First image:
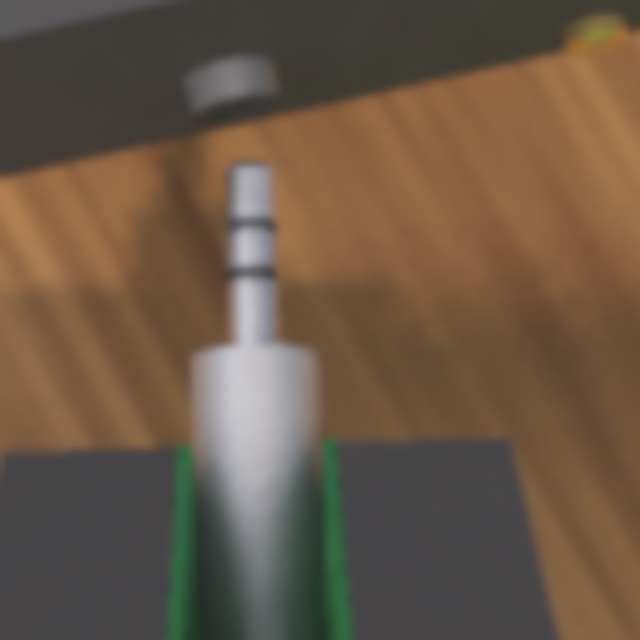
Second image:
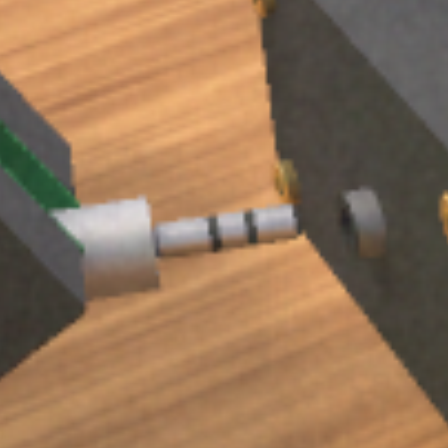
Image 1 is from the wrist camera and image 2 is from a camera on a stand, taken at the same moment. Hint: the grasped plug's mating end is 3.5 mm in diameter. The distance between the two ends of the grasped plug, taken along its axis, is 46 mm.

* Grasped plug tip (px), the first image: (249, 164)
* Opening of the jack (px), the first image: (237, 109)
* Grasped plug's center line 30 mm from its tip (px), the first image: (261, 582)
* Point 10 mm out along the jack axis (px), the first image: (269, 240)
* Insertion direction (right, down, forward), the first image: [-0.24, -0.96, 0.14]
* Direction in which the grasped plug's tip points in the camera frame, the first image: [-0.04, -0.99, 0.15]
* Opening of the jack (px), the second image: (348, 227)
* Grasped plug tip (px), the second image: (299, 220)
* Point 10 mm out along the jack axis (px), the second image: (249, 252)
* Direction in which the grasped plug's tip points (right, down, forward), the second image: [0.98, -0.15, 0.13]
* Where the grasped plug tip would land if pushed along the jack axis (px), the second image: (345, 209)
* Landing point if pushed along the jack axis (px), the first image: (234, 102)

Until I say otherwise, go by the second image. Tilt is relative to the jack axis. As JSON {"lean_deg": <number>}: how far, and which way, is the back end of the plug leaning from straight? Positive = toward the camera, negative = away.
{"lean_deg": -11}

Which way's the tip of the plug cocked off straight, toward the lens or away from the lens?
Toward
